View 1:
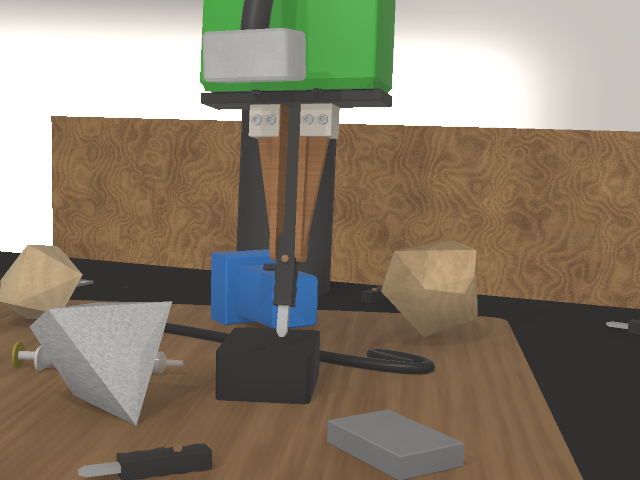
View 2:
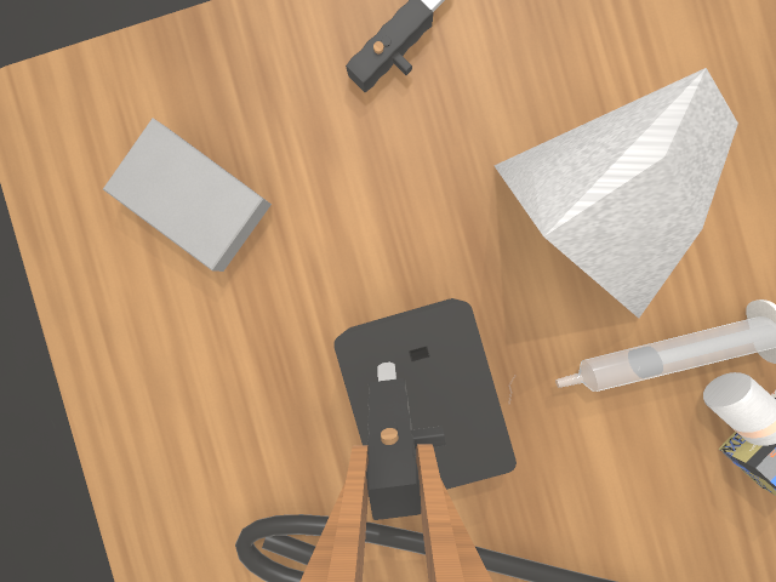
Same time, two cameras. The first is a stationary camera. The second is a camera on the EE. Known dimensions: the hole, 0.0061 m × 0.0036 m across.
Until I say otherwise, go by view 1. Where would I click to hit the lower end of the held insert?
(281, 336)
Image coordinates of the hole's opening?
(260, 347)
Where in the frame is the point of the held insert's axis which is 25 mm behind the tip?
(285, 288)
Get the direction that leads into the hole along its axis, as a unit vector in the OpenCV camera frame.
[-0.02, 0.99, 0.13]
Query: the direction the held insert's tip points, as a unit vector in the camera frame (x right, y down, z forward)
[-0.07, 0.98, -0.20]
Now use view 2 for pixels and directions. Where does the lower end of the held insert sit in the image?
(386, 364)
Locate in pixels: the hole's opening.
(419, 354)
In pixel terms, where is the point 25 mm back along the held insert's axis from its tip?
(389, 412)
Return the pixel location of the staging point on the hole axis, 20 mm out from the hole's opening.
(422, 366)
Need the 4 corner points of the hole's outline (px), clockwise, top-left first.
(409, 351), (426, 346), (429, 356), (412, 361)
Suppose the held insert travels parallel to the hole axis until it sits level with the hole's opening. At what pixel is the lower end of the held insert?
(387, 360)
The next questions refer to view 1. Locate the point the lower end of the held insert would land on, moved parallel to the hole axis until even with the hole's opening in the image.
(281, 349)
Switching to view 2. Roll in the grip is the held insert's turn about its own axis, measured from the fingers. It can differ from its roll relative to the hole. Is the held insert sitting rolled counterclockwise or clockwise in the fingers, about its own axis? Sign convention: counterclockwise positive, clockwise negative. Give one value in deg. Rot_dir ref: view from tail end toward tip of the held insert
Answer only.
5.9
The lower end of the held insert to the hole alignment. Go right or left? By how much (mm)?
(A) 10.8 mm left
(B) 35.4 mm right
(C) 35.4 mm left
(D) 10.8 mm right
D
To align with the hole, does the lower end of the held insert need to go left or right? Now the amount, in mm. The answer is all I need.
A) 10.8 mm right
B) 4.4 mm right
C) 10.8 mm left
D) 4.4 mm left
A
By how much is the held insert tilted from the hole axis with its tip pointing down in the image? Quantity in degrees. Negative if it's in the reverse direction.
-18.5
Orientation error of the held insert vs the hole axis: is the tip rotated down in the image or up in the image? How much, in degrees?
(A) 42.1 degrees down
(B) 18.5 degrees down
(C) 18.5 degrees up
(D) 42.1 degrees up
C
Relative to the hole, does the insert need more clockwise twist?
No.
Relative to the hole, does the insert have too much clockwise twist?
Yes.
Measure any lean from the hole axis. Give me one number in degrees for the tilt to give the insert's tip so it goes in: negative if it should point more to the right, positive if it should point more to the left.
-4.0°
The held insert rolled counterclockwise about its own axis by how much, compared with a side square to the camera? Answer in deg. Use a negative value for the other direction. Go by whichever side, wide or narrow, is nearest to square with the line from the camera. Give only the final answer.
4.0
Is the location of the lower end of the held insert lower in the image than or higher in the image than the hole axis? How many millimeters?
Lower, 2.2 mm
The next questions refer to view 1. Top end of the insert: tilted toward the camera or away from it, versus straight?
Away
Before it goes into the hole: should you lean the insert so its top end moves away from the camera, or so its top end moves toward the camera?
toward
